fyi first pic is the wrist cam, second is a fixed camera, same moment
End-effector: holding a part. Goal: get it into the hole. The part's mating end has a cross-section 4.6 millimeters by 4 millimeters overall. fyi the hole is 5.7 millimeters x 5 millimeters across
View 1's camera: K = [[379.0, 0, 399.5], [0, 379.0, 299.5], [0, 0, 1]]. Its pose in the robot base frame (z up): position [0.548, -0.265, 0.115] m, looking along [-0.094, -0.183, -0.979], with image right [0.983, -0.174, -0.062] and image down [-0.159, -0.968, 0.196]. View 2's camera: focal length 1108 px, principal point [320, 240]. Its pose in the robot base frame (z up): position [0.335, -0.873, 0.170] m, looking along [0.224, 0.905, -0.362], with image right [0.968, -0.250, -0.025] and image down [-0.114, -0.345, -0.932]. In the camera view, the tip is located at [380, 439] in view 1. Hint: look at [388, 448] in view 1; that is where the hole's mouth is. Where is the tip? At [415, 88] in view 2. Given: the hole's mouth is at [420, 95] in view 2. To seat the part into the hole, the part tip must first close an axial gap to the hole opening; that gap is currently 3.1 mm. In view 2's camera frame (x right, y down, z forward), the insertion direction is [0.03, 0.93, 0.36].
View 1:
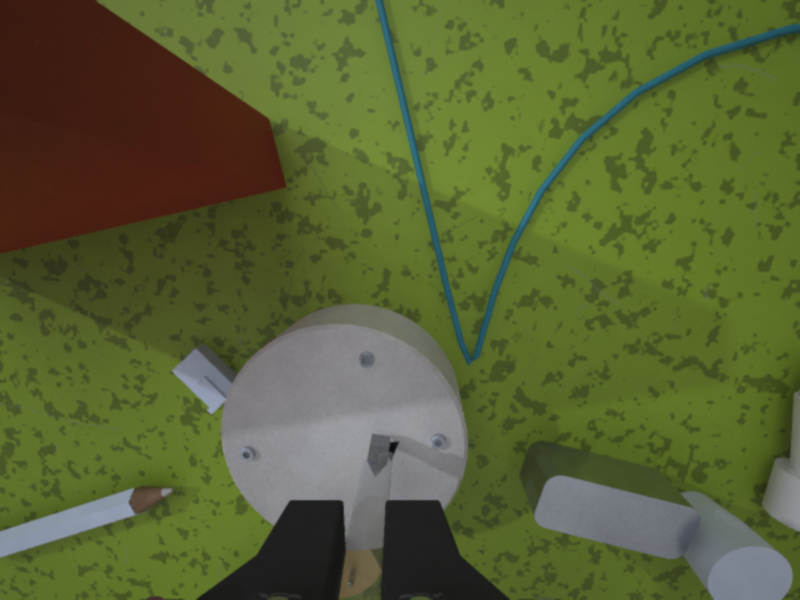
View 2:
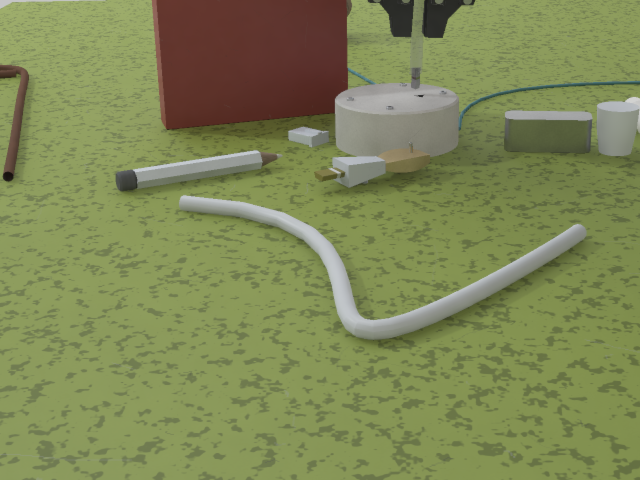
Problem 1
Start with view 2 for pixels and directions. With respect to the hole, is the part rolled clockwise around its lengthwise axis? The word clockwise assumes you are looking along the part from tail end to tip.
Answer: yes
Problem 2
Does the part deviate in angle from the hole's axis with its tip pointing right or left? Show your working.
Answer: Tip at [415, 88]
30 mm back along its center line: [417, 32]
If it were straight, that would be at [415, 32]
The difference has a component of 1.5 px right
At about 1.89 px/mm, that's 1.5 / 1.89 = 0.8 mm
Its tail end leans asin(0.8 / 30) = 2° that way, so its tip points left
Answer: left
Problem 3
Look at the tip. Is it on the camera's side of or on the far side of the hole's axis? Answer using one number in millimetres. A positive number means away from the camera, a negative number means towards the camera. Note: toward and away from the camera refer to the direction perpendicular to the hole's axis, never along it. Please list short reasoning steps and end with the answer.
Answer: View 2: tip at [415, 88], hole at [420, 95]
View 1: tip at [380, 439], hole at [388, 448]
Let g be the gap along the axis, d the offset away from view 2's camera, and s the offset to the right in view 2
s ≈ -2.5 mm
In view 2 it looks 4.1 mm out along the axis: 0.97 g + 0.24 d = 4.1
In view 1 it looks -1.9 mm out along the axis: 0.55 g - 0.84 d + 0.01 s = -1.9
Solving: g = 3.2 mm, d = 4.3 mm
Answer: +4.3
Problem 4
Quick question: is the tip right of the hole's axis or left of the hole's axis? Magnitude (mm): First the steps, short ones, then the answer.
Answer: Tip at [415, 88], hole at [420, 95]
Gap along the axis ≈ 3.1 mm
Pushed straight in, it lands at [415, 94]
Its miss has a component of 4.6 px left
Scale that way ≈ 1.86 px/mm
Offset = 4.6 / 1.86 = 2.5 mm
Answer: left, 2.5 mm
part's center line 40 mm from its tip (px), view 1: [357, 591]
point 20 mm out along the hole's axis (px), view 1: [380, 503]
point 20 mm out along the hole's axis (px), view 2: [420, 59]
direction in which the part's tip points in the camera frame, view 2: [0.00, 0.93, 0.37]
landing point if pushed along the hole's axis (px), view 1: [382, 432]
